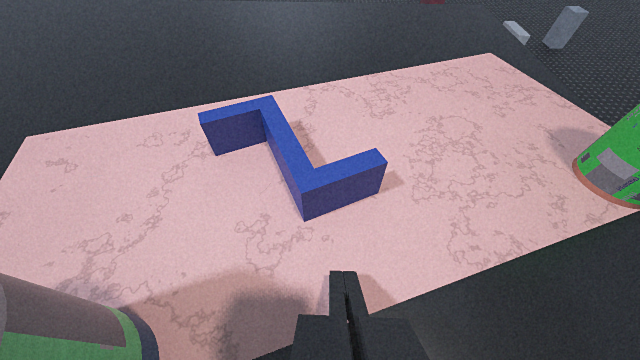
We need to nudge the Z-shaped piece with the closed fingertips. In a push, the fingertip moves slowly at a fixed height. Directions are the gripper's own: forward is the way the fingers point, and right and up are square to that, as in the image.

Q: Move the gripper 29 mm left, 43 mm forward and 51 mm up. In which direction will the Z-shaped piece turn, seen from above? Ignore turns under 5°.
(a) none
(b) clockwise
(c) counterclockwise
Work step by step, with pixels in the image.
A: The push goes from [342, 282] to [299, 181].
In the image, it goes mostly up.
The center of mass is at [286, 152]. Projected to the push's height, it's at [287, 157].
The push's line passes through the center of mass.
Pushing up, through the center of mass, slides it with almost no turn.
Answer: a
